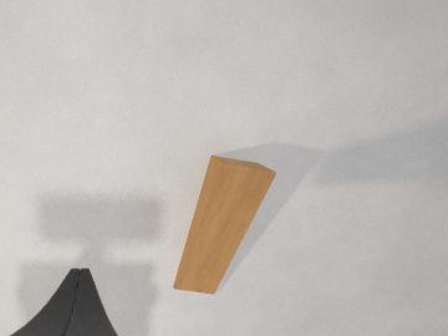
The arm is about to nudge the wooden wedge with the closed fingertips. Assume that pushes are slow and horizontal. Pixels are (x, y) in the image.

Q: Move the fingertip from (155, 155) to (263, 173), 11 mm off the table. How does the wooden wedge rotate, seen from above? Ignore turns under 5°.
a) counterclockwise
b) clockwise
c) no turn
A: b

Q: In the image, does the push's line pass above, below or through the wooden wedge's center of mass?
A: Above it

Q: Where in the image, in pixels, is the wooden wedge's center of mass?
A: (221, 217)
